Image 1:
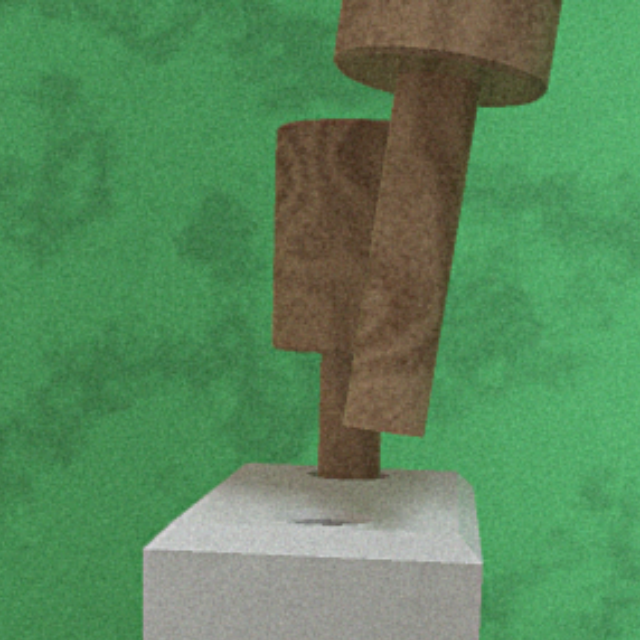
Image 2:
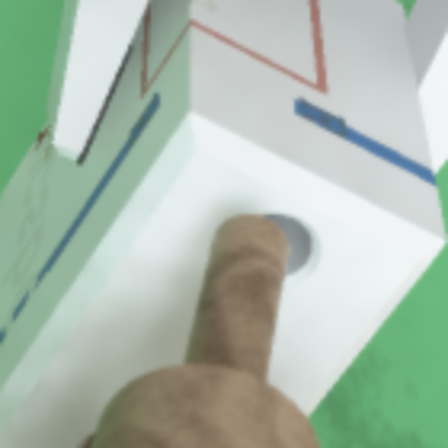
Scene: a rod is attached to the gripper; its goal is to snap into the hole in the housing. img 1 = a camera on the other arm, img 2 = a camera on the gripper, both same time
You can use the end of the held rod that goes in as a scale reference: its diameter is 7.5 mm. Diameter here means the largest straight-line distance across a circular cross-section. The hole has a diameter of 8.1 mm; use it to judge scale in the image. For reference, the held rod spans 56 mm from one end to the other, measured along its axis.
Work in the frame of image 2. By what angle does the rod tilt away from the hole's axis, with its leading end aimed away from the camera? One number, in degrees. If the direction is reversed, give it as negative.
1

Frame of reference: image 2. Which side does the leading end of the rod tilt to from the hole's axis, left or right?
Right

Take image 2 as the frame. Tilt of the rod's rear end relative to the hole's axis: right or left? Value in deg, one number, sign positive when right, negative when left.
-8

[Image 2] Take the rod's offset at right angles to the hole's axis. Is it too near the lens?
Yes

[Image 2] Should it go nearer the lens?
No

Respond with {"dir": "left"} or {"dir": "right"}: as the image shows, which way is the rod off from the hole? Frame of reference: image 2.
{"dir": "left"}

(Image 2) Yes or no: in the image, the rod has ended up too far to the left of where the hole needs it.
Yes
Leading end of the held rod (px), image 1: (383, 430)
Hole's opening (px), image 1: (323, 516)
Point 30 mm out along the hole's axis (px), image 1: (332, 194)
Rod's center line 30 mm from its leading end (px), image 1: (437, 92)
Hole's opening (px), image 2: (273, 251)
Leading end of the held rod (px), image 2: (250, 246)
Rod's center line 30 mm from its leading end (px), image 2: (209, 445)
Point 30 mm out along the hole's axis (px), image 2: (283, 442)
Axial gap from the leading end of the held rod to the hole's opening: 8.9 mm
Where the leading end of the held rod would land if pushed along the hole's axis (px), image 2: (248, 196)
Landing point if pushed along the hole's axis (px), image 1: (380, 527)

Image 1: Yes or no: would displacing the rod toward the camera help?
No

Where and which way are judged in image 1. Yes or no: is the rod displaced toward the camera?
Yes
